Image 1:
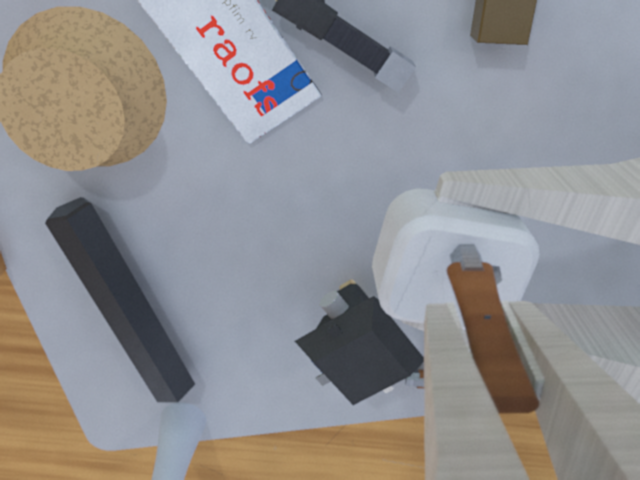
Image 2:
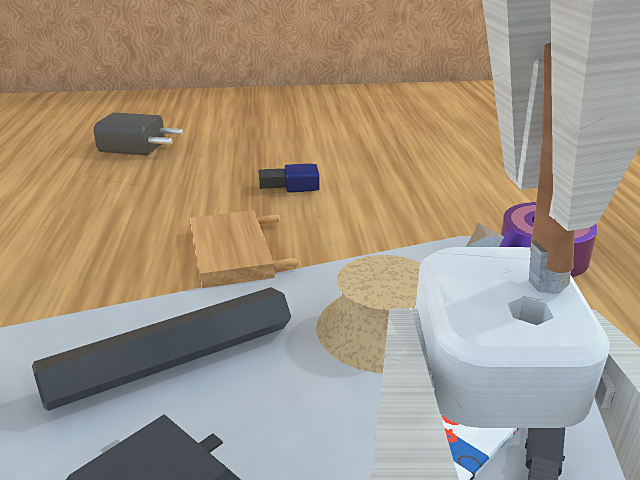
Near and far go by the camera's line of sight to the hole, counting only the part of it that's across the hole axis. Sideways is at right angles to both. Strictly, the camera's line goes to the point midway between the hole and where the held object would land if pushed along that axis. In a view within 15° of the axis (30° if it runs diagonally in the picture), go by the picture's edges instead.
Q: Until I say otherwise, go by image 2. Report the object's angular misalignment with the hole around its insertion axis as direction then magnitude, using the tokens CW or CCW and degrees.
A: CCW 12
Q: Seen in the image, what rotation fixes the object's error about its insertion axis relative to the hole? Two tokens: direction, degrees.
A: clockwise 12
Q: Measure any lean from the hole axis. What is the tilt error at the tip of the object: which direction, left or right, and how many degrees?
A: Right, 6°
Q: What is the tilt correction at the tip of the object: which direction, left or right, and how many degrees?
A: Left, 6°
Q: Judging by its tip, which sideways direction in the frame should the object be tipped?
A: Left
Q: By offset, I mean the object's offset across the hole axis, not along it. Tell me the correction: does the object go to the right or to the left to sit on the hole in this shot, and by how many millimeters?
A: To the left, 2.0 millimeters
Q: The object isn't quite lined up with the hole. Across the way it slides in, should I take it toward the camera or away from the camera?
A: toward
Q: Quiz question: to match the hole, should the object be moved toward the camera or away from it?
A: Toward it
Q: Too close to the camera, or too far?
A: Too far.
